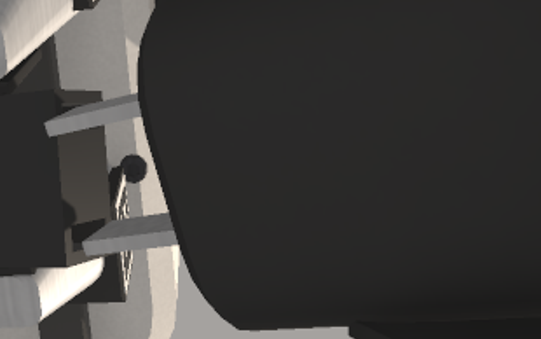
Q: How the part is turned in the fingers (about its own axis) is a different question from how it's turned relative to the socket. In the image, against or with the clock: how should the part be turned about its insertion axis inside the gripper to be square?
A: with the clock
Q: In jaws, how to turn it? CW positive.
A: +14°
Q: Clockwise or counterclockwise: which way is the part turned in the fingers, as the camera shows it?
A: counterclockwise
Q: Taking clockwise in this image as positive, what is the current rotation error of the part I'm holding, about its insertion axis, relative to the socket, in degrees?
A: -14°
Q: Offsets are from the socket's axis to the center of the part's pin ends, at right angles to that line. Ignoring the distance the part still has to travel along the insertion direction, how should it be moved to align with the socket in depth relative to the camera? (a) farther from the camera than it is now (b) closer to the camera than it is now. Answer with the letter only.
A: a
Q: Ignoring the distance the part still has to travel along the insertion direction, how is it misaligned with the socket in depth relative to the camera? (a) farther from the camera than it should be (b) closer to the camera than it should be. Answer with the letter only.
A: b
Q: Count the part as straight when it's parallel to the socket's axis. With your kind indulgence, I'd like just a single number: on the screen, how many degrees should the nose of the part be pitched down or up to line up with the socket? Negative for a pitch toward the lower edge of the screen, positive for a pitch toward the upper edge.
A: +6°
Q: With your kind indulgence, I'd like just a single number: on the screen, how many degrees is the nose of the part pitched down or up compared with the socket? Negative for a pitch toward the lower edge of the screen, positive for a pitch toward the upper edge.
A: -6°
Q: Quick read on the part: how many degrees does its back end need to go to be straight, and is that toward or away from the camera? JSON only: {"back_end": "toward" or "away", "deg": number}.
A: {"back_end": "away", "deg": 5}
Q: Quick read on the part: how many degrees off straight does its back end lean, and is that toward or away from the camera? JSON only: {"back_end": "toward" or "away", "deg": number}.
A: {"back_end": "toward", "deg": 5}
